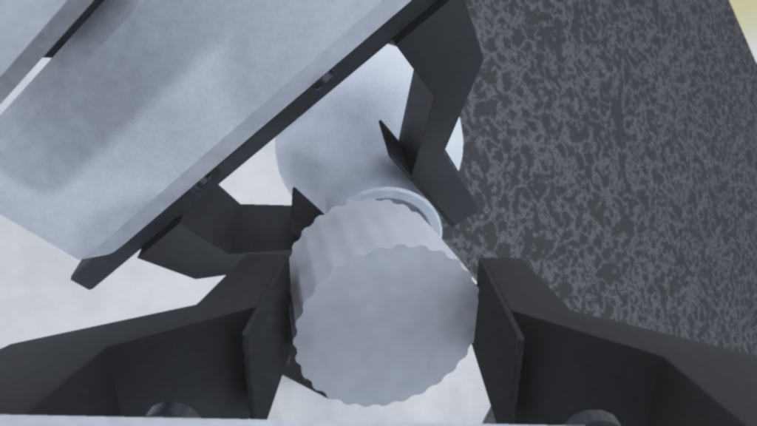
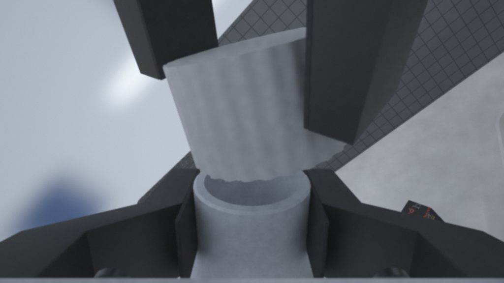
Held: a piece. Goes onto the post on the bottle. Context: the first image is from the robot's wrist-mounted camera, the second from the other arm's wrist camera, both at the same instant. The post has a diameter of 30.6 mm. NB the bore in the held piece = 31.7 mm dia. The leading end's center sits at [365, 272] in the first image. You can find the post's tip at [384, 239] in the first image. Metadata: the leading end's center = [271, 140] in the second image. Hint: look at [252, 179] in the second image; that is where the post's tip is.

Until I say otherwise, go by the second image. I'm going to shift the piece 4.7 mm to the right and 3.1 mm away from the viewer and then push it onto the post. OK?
Not yet. That move goes the wrong way. Swing the piece's tail end 13° to the right, pivoting on its leading end. Shift the piece 4.7 mm to the left and 3.1 mm away from the viewer. Then slide it straight on.
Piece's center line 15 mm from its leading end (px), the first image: [381, 308]
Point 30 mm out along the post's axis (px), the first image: [397, 325]
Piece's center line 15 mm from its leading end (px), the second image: [257, 79]
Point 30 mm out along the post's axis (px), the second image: [252, 63]
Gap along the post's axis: 12.3 mm
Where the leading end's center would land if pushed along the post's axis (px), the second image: [270, 185]
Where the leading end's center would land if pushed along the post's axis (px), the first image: [362, 241]
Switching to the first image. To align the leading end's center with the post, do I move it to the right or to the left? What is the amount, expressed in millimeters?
5.6 mm right
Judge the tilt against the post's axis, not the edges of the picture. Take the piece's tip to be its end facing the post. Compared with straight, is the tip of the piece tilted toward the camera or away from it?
The tip is tilted 7° away from the camera.
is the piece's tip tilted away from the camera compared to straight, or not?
yes
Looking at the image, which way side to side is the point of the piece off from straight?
Left
